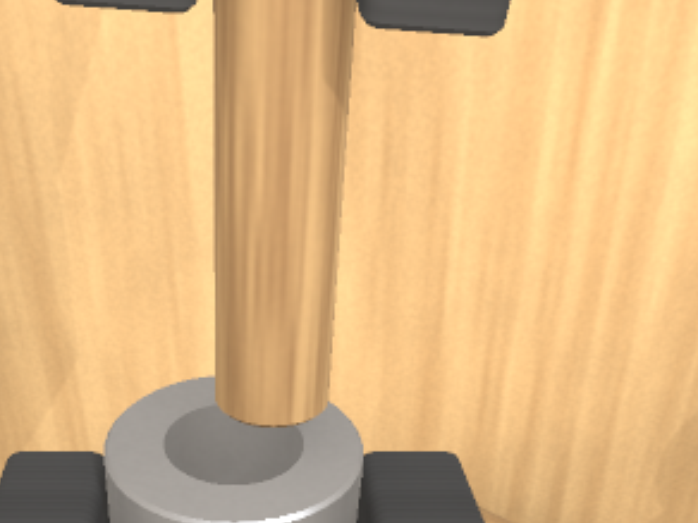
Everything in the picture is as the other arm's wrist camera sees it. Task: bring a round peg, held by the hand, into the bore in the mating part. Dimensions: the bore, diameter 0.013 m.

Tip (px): (271, 402)
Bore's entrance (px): (233, 442)
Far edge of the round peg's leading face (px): (271, 378)
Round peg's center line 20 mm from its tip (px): (278, 180)
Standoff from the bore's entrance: 3.0 mm
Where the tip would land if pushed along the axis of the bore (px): (270, 429)
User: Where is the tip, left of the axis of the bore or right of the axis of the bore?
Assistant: Right
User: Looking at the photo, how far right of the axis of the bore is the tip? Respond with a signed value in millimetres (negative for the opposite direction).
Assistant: 3.4
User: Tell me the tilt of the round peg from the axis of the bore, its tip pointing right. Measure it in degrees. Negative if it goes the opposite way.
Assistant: 0
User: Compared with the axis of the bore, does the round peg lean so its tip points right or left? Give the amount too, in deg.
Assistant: 0 degrees
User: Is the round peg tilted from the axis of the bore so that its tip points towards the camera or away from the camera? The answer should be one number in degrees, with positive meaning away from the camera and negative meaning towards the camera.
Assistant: -5
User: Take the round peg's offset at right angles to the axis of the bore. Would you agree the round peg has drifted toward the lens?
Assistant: No
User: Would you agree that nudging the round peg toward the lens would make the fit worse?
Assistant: No
